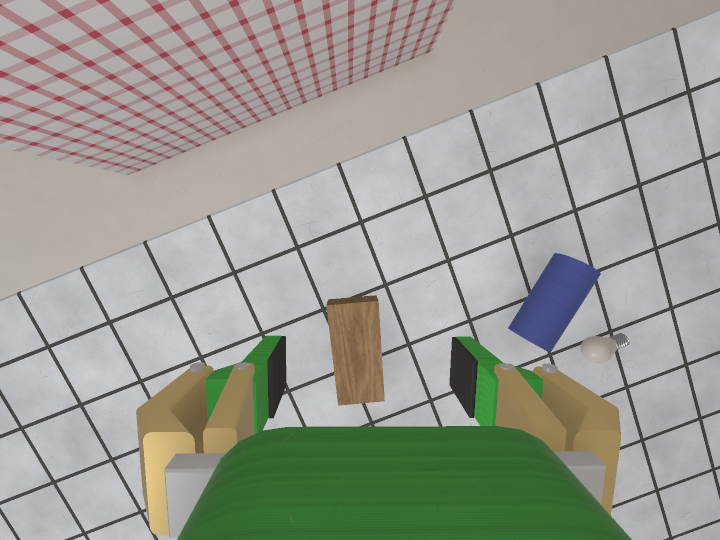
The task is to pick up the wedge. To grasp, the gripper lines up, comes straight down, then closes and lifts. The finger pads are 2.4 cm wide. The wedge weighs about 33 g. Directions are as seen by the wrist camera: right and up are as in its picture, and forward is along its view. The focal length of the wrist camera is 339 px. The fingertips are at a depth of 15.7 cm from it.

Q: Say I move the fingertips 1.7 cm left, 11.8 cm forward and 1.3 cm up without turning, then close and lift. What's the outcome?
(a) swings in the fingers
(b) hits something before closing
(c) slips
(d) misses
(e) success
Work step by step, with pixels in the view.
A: Open fingertips: [297, 305] and [391, 306]
Their height above the table: 2.8 cm
Way in: clear.
Between the pads: nothing. They close 0.6 cm short of it.
Answer: d

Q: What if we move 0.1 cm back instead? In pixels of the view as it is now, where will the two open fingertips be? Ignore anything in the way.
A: [285, 361] and [451, 362]

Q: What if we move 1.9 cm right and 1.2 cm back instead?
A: [325, 368] and [502, 368]

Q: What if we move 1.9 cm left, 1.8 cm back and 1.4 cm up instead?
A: [229, 338] and [415, 339]

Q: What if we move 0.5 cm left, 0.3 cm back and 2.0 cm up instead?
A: [273, 318] and [441, 319]

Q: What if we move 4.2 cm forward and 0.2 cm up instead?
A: [301, 338] and [431, 339]

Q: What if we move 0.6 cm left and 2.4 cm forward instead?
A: [285, 348] and [428, 349]

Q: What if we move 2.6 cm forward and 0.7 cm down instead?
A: [296, 361] and [437, 361]

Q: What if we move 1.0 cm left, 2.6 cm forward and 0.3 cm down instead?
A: [277, 352] and [418, 352]
